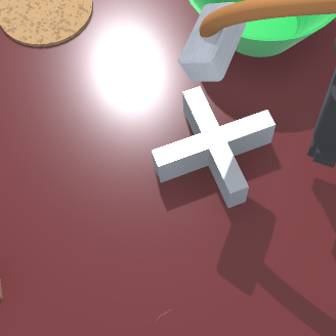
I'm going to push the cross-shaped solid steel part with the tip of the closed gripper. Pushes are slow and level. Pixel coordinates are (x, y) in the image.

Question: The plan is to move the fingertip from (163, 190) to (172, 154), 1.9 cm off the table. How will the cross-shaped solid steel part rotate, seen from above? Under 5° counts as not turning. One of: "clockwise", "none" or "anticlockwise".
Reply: clockwise
